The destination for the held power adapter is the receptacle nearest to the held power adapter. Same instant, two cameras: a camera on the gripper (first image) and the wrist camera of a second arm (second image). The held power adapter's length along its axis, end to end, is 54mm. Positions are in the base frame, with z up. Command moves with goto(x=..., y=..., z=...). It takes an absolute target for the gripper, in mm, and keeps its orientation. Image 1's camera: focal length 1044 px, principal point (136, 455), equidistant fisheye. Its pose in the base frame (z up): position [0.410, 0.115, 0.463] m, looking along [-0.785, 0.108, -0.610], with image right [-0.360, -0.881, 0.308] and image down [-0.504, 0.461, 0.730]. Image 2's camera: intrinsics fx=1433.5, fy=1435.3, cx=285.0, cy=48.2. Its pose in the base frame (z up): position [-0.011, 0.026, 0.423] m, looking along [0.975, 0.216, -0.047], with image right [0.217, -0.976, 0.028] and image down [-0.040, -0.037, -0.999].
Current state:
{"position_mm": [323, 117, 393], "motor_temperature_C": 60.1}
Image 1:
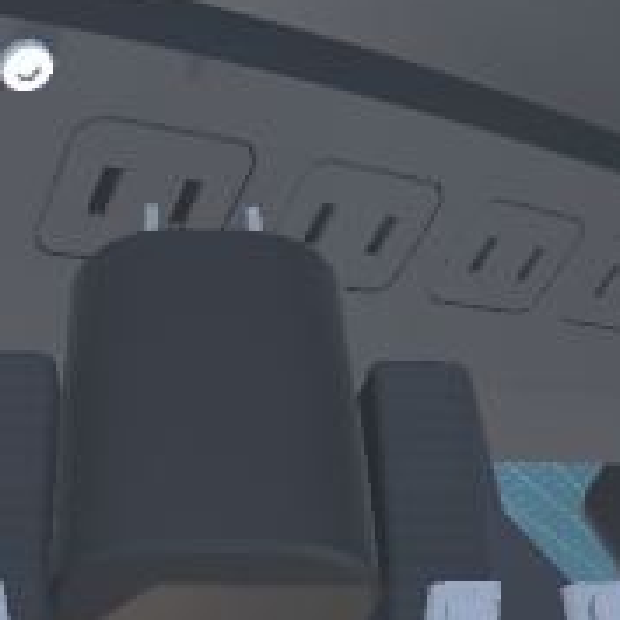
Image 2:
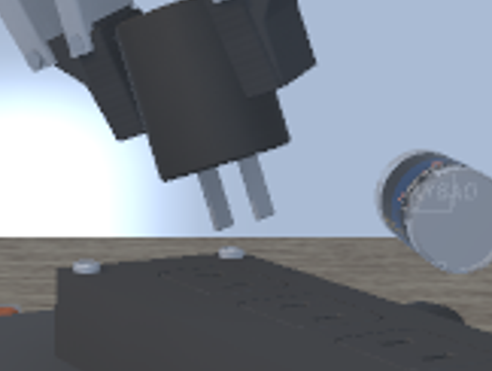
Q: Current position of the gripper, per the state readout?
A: [323, 117, 393]
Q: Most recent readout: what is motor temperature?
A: 60.1 C
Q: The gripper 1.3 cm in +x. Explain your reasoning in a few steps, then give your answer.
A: Now at [323, 117, 393]
Move by [13, 0, 0]
x: 323 + 13 = 336
y: 117 + 0 = 117
z: 393 + 0 = 393
So: goto(x=336, y=117, z=393)
